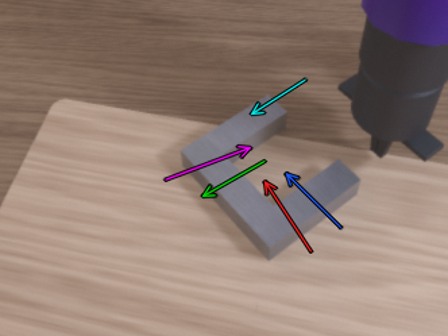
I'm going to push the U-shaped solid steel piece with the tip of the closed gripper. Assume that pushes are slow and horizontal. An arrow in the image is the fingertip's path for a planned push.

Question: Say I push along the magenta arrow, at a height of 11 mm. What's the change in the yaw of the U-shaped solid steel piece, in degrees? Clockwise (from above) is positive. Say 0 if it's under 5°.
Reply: 28

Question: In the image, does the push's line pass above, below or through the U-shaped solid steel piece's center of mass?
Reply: Above it

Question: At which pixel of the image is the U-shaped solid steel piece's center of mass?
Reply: (260, 177)

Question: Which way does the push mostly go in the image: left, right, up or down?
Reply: right

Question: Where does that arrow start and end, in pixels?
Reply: From (165, 179) to (250, 147)
